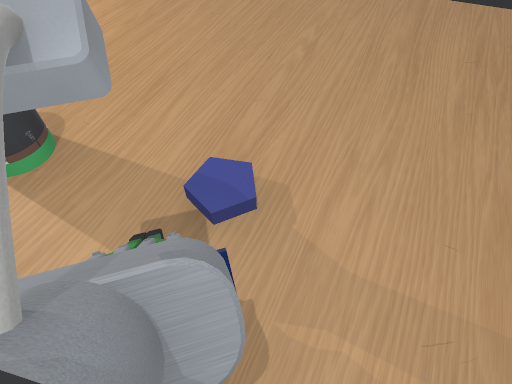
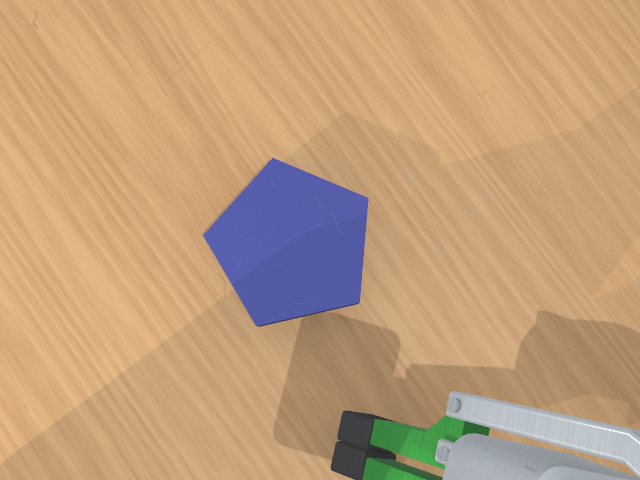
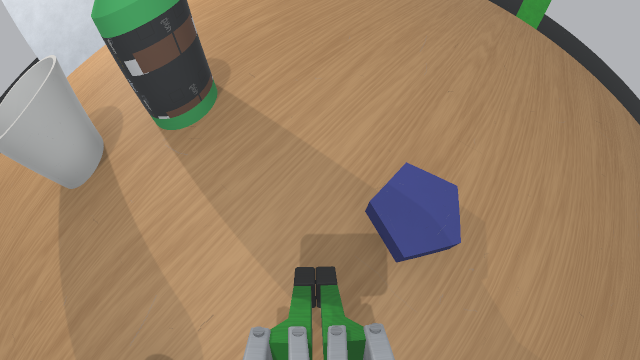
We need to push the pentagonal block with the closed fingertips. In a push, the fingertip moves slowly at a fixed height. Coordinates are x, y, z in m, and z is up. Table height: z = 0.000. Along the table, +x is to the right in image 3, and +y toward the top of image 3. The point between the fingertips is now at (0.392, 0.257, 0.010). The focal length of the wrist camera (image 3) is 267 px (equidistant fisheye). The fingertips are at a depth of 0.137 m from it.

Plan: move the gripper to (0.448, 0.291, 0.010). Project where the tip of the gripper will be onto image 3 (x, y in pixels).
(409, 217)

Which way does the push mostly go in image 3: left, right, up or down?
right

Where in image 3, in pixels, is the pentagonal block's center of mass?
(417, 213)

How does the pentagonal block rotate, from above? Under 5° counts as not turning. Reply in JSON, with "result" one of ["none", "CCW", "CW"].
{"result": "none"}

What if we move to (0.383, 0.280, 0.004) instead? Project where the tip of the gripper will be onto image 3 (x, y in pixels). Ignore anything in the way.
(299, 240)

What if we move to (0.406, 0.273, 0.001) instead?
(339, 253)
